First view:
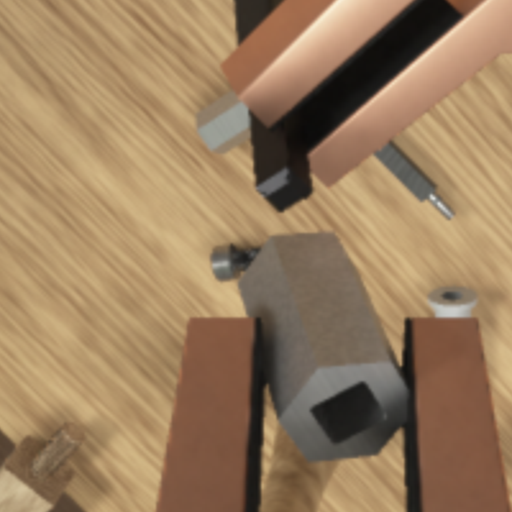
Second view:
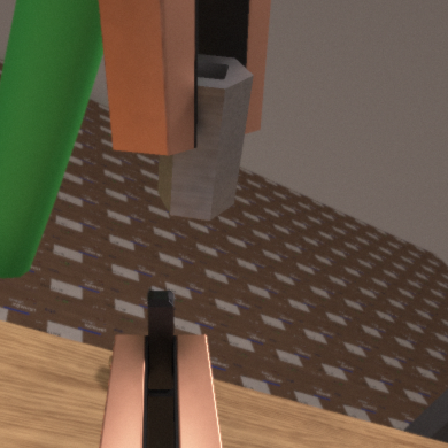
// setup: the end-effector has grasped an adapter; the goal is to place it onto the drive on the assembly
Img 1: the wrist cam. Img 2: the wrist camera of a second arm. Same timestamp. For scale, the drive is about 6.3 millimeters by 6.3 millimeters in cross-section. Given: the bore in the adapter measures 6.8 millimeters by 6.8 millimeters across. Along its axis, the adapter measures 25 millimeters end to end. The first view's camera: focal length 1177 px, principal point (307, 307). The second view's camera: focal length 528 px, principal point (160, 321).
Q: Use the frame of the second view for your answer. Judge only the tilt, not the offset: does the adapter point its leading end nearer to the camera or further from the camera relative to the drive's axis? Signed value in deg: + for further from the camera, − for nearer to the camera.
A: +11
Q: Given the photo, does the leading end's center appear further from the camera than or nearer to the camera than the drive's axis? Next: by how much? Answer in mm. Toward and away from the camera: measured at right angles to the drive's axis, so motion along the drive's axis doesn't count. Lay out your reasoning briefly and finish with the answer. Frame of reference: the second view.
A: The second view: leading end at (195, 199), drive at (160, 295)
The first view: leading end at (298, 277), drive at (285, 196)
Let g be the gap along the axis, d the offset away from the second view's camera, and s the offset to the right in the second view
s ≈ 7.2 mm
In the second view it looks 19.3 mm out along the axis: 0.84 g + 0.54 d - 0.02 s = 19.3
In the first view it looks 0.5 mm across the axis (right is positive): -0.87 d - 0.5 s = 0.5
Solving: g = 26.2 mm, d = -4.7 mm
Answer: nearer, 4.7 mm
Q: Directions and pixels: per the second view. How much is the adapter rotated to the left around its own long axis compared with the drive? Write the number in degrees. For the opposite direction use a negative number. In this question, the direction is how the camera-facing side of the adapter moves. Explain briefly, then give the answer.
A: Across its leading end, its midline runs from (160, 194) to (231, 205)
Matched to the drive, that would run from (159, 198) to (231, 200)
So it's rolled about 12° to the left
Answer: +12
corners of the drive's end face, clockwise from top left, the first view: (260, 194), (288, 176), (310, 197), (281, 215)
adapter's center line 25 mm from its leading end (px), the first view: (347, 410)
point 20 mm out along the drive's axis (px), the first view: (296, 292)
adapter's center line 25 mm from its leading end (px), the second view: (206, 73)
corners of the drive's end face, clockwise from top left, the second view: (150, 289), (171, 289), (171, 300), (149, 300)
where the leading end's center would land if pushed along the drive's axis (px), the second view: (191, 306)
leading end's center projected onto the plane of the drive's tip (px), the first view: (283, 149)
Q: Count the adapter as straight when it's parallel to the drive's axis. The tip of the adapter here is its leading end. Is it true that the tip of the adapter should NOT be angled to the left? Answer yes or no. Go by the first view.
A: yes
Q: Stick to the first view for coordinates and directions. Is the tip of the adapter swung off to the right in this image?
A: No.
